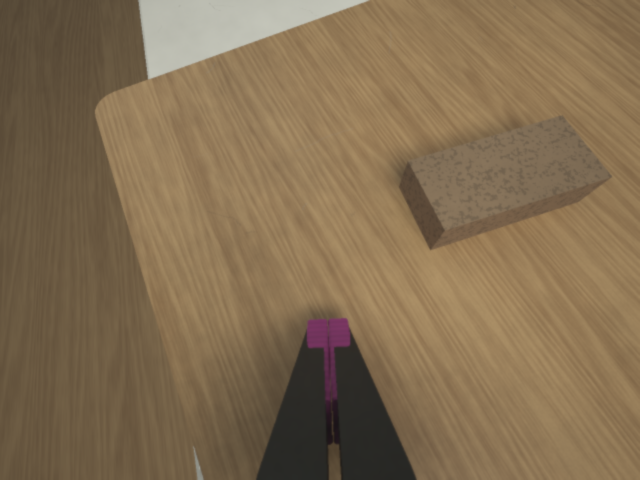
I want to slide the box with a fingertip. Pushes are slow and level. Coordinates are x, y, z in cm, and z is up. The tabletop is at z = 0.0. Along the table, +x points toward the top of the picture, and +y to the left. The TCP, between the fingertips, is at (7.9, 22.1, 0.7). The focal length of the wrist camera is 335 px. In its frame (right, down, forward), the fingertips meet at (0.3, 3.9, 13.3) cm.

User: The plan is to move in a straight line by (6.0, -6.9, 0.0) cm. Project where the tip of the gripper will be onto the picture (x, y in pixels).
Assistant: (475, 203)

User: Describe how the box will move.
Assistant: It slides along with almost no turn.
